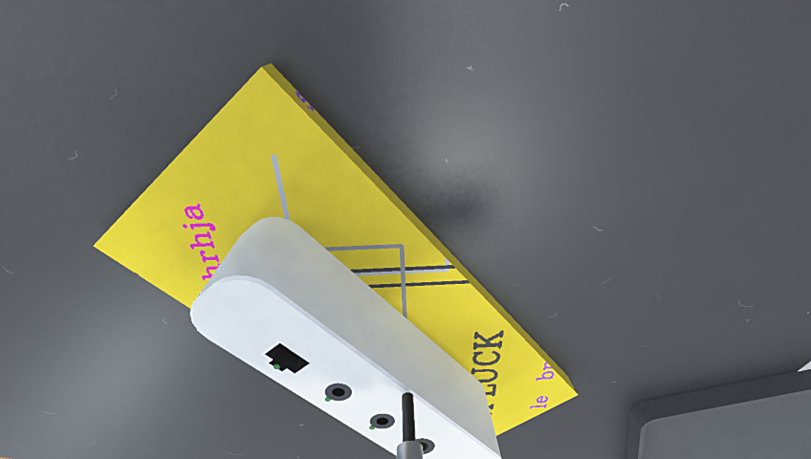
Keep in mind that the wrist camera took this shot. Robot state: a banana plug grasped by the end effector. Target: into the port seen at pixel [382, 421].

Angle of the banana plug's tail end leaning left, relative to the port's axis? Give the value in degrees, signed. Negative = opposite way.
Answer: 0
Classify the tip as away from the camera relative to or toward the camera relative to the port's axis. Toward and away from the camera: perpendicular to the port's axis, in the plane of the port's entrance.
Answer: Toward
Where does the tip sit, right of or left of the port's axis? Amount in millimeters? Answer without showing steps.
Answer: 8.7 mm right
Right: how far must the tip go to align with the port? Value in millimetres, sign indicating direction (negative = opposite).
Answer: -8.7
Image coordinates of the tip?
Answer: x=407, y=394
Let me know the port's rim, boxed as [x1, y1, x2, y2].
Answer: [376, 417, 388, 424]
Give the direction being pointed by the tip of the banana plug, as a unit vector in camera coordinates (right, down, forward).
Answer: [-0.05, -0.49, 0.87]
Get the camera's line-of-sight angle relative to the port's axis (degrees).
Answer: 57
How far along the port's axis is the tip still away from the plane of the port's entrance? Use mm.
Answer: 1.4 mm
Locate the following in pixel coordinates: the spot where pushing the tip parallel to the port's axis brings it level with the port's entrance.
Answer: x=407, y=390
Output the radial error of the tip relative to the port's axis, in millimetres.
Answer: 18.4
